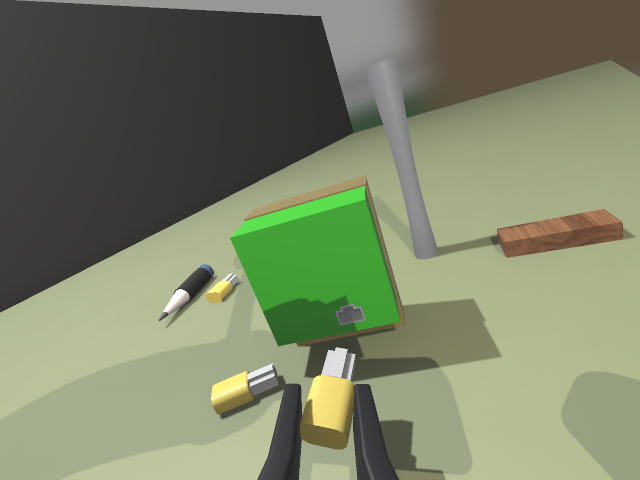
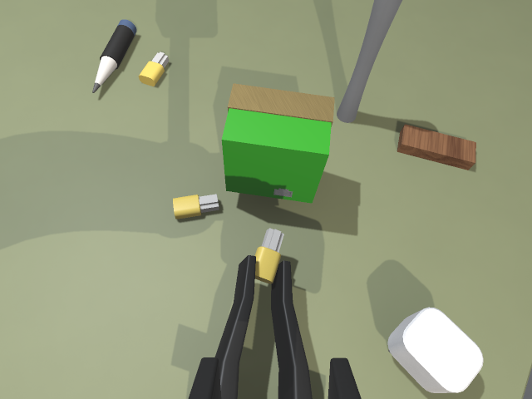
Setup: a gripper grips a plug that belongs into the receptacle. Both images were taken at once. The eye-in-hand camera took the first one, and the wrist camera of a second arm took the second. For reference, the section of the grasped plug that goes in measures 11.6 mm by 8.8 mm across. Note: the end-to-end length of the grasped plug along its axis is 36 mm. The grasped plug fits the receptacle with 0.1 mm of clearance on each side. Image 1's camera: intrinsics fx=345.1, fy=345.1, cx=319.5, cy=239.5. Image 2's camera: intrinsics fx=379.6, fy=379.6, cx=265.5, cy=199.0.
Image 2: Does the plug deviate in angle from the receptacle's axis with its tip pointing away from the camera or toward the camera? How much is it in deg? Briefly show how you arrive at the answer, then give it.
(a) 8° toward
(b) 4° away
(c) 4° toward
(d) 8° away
If it were straight, the plug would be seen about 67° from end-on
It's seen about 71° from end-on
Its back end leans 71 - 67 = 4° away from the camera, so its tip points toward the camera
So: c

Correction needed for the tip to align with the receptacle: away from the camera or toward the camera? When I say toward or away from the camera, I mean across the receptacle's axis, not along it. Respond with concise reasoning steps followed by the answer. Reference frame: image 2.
Image 2: tip at (275, 231), receptacle at (283, 193)
Image 1: tip at (341, 357), receptacle at (350, 315)
Let g be the gap along the axis, d the offset away from image 2's camera, and s the offset to the right in image 2
s ≈ -1.9 mm
In image 2 it looks 28.2 mm out along the axis: 0.87 g + 0.48 d = 28.2
In image 1 it looks 17.5 mm out along the axis: 0.57 g + 0.77 d - 0.28 s = 17.5
Solving: g = 34.2 mm, d = -3.3 mm
So: Away

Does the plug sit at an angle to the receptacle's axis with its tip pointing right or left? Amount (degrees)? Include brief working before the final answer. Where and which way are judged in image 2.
Tip at (275, 231)
30 mm back along its center line: (263, 271)
If it were straight, that would be at (270, 272)
The difference has a component of 7.0 px left
At about 1.46 px/mm, that's 7.0 / 1.46 = 4.8 mm
Its back end leans asin(4.8 / 30) = 9° that way, so its tip points right
So: Right, 9°

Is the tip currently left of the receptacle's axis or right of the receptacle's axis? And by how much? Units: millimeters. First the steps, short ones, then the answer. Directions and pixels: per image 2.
Tip at (275, 231), receptacle at (283, 193)
Gap along the axis ≈ 33.9 mm
Pushed straight in, it lands at (280, 190)
Its miss has a component of 2.4 px left
Scale that way ≈ 1.31 px/mm
Offset = 2.4 / 1.31 = 1.8 mm
So: Left, 1.8 mm

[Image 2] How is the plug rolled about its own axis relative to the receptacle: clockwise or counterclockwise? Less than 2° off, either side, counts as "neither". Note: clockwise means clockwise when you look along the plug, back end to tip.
Clockwise

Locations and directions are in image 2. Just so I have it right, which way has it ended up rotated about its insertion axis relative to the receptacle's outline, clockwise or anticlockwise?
Clockwise

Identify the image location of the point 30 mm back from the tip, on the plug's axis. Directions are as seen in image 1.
(326, 421)

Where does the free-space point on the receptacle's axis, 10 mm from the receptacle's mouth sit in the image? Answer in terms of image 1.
(349, 327)

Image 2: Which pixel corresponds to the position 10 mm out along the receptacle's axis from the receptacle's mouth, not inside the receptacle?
(281, 204)

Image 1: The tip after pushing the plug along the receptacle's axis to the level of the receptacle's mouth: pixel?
(345, 311)
